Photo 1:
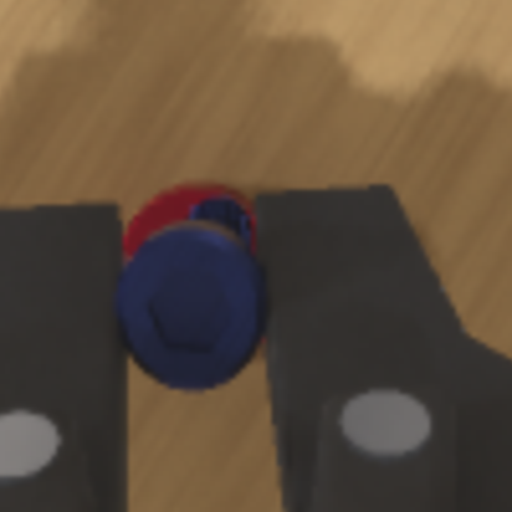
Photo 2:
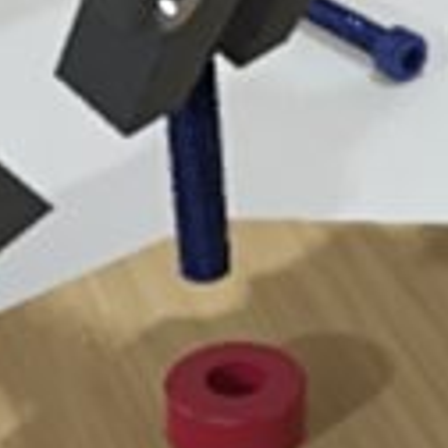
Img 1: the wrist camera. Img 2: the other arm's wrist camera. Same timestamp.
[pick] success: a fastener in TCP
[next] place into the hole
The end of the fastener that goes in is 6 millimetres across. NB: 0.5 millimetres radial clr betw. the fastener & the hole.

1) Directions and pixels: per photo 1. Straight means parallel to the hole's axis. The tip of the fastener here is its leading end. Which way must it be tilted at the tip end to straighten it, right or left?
left

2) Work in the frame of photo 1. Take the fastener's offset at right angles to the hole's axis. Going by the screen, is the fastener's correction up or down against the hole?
The correction is down on the screen.

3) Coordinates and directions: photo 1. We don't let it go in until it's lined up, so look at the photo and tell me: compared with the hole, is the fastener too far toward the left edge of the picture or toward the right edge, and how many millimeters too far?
Toward the right edge, 2.0 mm

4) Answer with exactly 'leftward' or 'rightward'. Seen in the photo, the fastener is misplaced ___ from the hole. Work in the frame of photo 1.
rightward

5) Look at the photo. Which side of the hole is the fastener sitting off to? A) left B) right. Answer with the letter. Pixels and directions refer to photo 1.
B
